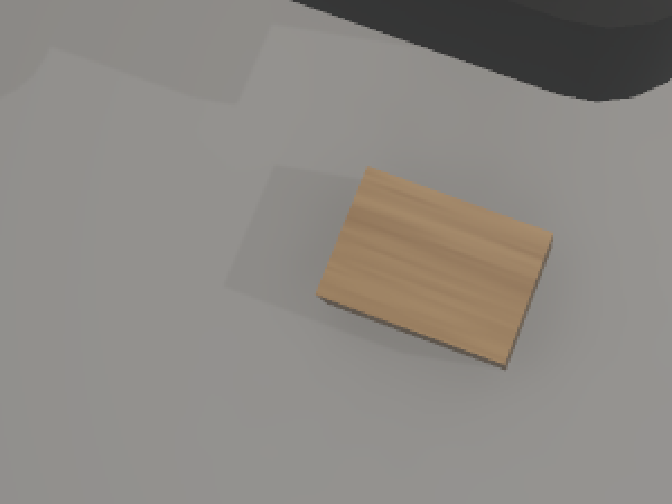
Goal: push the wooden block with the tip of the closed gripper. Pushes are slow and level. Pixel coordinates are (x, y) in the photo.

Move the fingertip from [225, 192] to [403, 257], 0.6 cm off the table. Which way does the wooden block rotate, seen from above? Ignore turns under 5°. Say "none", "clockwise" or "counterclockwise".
none
